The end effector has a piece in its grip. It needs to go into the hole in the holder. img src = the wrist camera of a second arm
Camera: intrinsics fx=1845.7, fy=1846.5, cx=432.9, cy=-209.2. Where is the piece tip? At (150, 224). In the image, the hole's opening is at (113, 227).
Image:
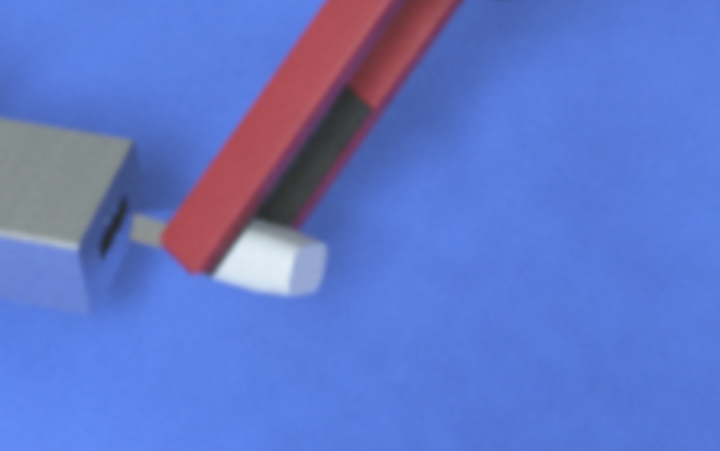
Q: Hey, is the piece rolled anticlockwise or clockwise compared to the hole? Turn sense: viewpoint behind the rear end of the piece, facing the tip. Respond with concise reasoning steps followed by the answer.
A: Across its tip, its midline runs from (147, 237) to (153, 211)
Matched to the hole, that would run from (153, 233) to (147, 215)
So it's rolled about 41° clockwise
=> Clockwise
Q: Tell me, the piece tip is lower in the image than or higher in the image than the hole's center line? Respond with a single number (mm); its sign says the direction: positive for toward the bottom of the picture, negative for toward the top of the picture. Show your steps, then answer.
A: Tip at (150, 224), hole at (113, 227)
Gap along the axis ≈ 7.5 mm
Pushed straight in, it lands at (110, 217)
Its miss has a component of 8.9 px toward the top of the picture
Scale that way ≈ 5.94 px/mm
Offset = 8.9 / 5.94 = 1.5 mm
=> -1.5
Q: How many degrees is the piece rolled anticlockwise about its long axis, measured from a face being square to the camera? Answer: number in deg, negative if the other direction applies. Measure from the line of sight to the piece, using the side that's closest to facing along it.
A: 12
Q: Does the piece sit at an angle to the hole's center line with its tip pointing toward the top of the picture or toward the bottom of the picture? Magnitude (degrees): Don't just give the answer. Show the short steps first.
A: Tip at (150, 224)
30 mm back along its center line: (300, 267)
If it were straight, that would be at (316, 253)
The difference has a component of 16.4 px toward the bottom of the picture
At about 6.18 px/mm, that's 16.4 / 6.18 = 2.7 mm
Its rear end leans asin(2.7 / 30) = 5° that way, so its tip points toward the top of the picture
=> 5° up
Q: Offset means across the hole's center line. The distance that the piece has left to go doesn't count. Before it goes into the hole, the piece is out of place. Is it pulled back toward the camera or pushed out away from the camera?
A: Pulled back
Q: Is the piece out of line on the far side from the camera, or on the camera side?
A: On the camera side, 2.7 mm.
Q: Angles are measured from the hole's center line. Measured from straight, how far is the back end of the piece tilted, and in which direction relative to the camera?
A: 11°, toward the camera
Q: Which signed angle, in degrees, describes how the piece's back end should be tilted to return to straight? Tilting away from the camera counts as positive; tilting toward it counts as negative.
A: +11°
